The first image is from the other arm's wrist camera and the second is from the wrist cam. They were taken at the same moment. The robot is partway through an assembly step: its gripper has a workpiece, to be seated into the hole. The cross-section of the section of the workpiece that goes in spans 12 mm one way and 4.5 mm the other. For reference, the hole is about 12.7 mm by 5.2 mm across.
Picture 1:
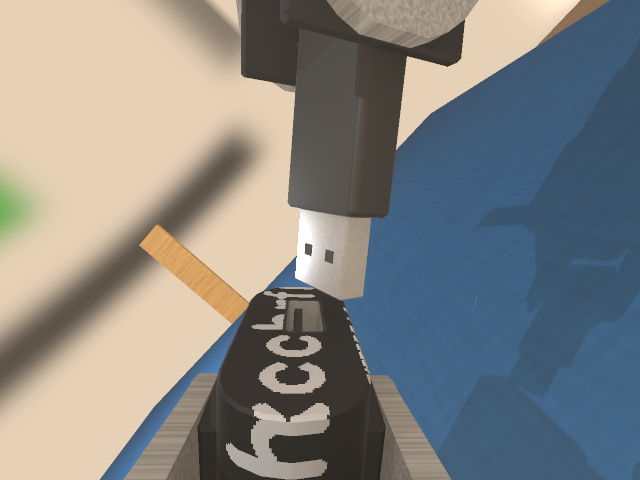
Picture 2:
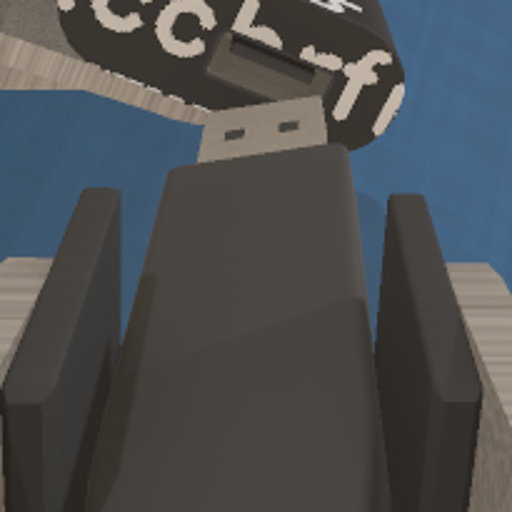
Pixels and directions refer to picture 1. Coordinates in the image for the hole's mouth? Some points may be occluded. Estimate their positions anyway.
[304, 314]

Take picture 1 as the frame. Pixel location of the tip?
[326, 287]

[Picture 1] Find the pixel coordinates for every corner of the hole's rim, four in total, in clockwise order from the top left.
[288, 300], [318, 301], [323, 332], [285, 331]

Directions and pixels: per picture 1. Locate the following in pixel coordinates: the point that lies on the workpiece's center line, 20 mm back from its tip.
[338, 157]

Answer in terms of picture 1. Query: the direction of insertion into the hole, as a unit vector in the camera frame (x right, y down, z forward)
[-0.04, 0.99, 0.15]

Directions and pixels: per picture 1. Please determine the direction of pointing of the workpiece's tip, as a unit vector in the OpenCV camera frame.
[-0.08, 0.98, 0.15]

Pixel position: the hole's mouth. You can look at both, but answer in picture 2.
[269, 73]

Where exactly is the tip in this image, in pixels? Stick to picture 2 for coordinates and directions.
[267, 121]

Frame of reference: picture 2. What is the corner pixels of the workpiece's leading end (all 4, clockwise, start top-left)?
[206, 111], [320, 94], [326, 132], [214, 149]

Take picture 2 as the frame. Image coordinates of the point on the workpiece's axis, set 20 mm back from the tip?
[259, 243]

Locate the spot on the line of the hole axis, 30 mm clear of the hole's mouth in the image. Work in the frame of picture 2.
[265, 241]

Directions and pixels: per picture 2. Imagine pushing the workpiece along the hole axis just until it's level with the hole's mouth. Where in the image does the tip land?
[267, 104]

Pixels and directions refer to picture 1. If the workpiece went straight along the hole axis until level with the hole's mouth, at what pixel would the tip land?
[325, 311]

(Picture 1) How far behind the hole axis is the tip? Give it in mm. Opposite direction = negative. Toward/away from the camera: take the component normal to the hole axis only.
1.5

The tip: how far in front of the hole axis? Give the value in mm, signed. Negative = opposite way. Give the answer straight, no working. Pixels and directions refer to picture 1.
-1.5

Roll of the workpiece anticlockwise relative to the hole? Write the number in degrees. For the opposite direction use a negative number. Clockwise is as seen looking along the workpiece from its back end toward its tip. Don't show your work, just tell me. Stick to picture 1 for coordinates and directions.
34

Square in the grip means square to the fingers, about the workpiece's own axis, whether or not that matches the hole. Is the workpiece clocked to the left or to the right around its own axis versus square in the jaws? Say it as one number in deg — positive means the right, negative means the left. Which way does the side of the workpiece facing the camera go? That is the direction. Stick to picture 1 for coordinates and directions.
12

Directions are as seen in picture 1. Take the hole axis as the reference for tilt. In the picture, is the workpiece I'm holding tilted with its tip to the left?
Yes

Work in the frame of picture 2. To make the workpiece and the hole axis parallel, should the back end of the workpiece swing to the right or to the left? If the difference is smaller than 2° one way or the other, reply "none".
none

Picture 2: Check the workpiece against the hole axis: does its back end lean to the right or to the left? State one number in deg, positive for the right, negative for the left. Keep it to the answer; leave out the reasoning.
-1
